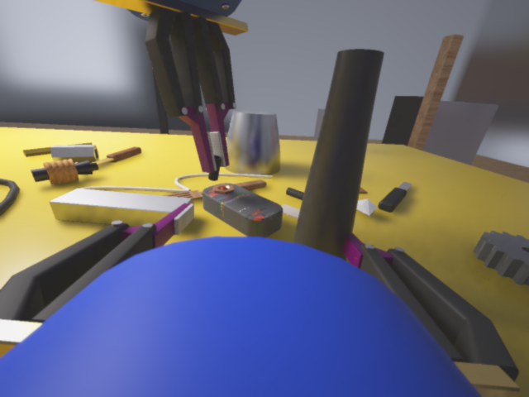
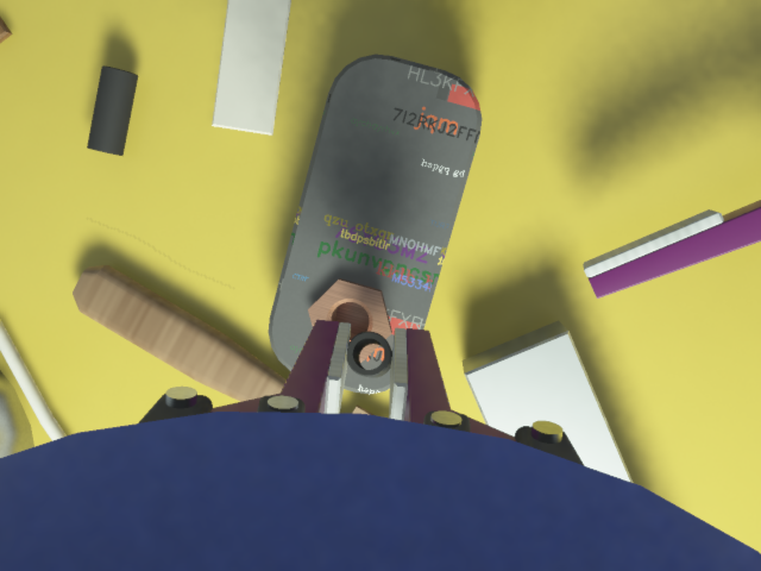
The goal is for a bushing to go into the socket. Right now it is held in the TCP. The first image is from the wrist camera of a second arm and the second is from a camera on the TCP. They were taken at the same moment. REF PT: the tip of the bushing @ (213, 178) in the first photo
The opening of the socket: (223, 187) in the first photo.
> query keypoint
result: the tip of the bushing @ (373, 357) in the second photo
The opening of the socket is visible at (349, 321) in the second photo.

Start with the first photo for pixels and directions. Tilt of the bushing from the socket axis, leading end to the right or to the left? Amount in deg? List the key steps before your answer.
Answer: Leading end at (213, 178)
20 mm back along its center line: (216, 158)
If it were straight, that would be at (212, 156)
The difference has a component of 3.9 px to the right
At about 1.17 px/mm, that's 3.9 / 1.17 = 3.3 mm
Its tail end leans asin(3.3 / 20) = 9° that way, so its leading end points to the left
Final answer: Left, 9°

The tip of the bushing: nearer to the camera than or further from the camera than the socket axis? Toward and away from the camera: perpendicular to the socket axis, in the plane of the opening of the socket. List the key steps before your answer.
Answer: Leading end at (213, 178), socket at (223, 187)
Gap along the axis ≈ 9.7 mm
Pushed straight in, it lands at (213, 188)
Its miss has a component of 0.4 px nearer to the camera
Scale that way ≈ 0.41 px/mm
Offset = 0.4 / 0.41 = 1.0 mm
Final answer: Nearer

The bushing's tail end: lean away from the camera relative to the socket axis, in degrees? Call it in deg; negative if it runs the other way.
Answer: -10

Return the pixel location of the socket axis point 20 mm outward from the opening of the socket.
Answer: (223, 167)

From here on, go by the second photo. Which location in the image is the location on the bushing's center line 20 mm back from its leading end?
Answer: (368, 354)

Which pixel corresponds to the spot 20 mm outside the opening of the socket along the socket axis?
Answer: (338, 336)

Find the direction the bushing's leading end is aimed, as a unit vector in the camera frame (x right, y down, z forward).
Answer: [0.04, 0.13, 0.99]

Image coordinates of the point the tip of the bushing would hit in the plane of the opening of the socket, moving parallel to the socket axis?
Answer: (376, 349)
